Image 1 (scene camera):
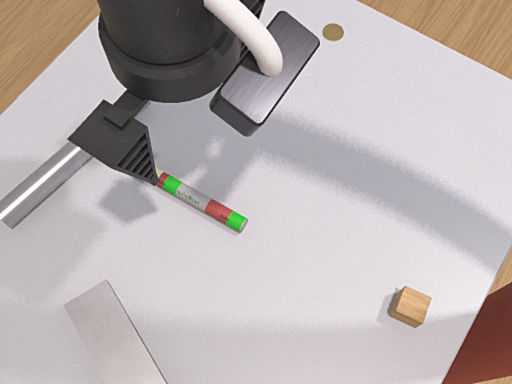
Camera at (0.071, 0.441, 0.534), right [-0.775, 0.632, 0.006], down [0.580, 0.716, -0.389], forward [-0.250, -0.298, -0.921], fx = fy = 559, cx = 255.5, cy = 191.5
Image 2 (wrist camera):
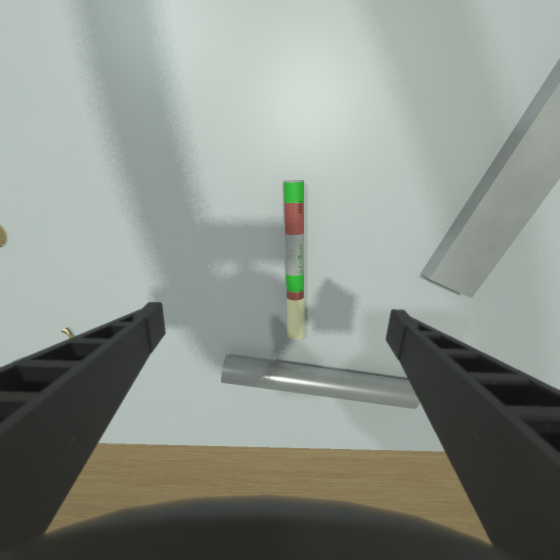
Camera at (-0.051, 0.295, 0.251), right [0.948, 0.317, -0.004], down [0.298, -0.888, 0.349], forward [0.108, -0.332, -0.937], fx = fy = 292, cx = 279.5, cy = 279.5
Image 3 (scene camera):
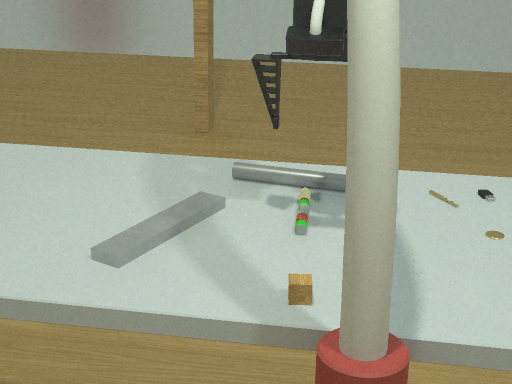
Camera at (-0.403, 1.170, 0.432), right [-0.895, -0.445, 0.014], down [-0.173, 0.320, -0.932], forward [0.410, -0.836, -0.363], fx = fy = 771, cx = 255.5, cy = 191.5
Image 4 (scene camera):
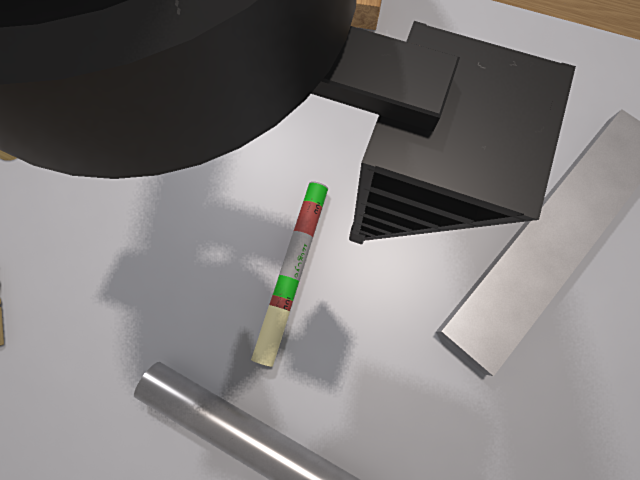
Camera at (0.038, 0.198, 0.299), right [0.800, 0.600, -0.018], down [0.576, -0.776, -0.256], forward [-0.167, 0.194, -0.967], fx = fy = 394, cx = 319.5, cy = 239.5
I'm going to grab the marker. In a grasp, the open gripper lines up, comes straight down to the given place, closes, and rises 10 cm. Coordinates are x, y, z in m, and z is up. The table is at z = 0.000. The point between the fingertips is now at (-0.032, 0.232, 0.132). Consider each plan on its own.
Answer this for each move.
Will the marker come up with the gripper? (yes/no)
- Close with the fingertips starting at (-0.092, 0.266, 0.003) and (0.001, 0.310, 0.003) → yes
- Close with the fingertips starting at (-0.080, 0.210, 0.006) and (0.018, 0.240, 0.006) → yes
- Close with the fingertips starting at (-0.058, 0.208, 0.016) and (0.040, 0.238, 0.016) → no
